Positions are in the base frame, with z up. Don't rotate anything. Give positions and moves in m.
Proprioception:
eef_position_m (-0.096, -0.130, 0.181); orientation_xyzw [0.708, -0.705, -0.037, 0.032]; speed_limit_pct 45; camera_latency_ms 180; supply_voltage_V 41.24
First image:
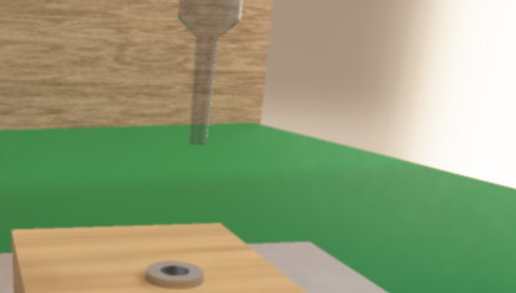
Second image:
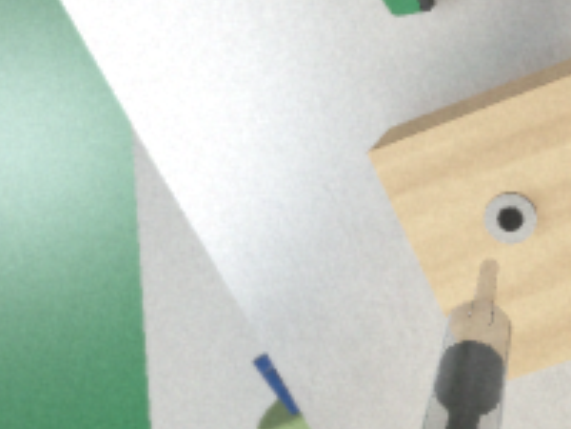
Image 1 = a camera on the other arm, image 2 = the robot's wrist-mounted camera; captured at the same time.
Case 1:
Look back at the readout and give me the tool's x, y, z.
(-0.096, -0.130, 0.181)
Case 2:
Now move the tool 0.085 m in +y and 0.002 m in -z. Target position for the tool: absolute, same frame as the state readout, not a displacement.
(-0.096, -0.045, 0.179)
